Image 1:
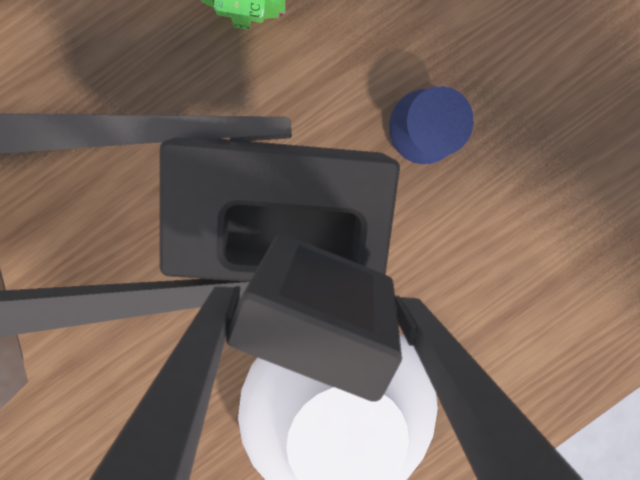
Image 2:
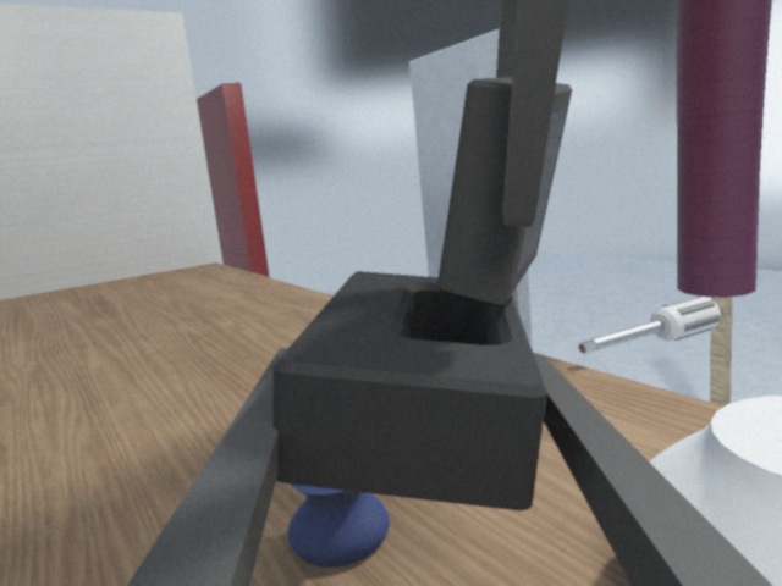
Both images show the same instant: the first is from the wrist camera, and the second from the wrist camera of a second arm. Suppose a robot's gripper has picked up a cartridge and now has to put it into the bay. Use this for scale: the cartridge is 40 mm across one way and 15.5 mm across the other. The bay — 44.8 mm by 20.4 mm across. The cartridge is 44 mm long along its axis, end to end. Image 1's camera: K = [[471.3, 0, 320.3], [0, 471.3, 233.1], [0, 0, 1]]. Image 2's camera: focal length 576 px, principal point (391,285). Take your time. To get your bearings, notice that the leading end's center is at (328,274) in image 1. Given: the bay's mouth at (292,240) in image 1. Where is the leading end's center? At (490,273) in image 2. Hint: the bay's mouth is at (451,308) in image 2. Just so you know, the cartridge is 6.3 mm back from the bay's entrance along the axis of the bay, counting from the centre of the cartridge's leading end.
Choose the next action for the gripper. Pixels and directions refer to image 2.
Swing the cartridge's rear end 4 degrees left and 9 degrees farther from the camera, pivoting on its leading end. Twist it 16 degrees counterclockwise, as seen from its rear end. Shift the cartridge 8.3 mm left and 12.4 mm closer to the camera. Then push it straight in.
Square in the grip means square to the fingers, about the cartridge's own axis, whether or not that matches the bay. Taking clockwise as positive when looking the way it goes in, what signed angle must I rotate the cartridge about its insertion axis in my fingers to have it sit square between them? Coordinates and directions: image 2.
-16°
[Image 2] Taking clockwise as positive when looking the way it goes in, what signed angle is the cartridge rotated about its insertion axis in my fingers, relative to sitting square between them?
16°
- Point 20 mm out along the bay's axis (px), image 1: (292,260)
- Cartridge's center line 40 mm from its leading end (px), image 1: (314,342)
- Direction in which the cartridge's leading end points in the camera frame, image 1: [0.10, -0.32, 0.94]
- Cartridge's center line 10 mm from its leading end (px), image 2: (498,234)
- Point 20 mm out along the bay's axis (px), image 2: (459,220)
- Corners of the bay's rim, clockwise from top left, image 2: (414,282), (491,288), (504,344), (396,334)
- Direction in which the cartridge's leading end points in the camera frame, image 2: [-0.11, 0.92, 0.39]
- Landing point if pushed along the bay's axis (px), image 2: (488,298)
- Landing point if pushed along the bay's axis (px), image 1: (326,268)
